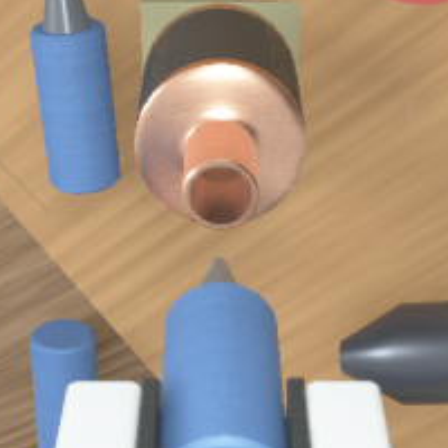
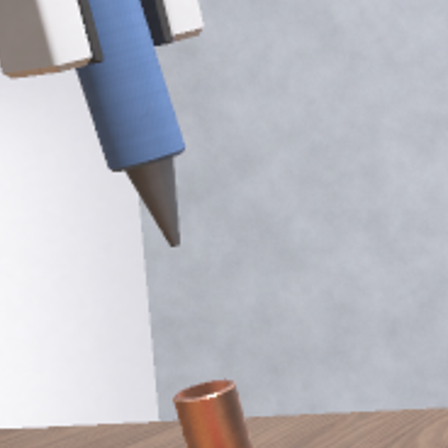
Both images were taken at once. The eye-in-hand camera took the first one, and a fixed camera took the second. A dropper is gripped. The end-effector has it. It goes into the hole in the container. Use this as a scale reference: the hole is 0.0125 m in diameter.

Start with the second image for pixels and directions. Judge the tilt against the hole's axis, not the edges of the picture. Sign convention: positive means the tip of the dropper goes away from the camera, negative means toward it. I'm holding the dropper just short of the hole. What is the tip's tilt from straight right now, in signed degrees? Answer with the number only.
-2

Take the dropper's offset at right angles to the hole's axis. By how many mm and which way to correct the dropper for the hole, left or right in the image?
3 mm left

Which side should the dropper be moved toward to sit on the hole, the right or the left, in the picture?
left

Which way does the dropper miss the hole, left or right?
right

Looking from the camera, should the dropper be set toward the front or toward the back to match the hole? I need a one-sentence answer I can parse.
It should be set toward the back.

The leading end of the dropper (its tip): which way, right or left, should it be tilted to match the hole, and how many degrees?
Left, 2°
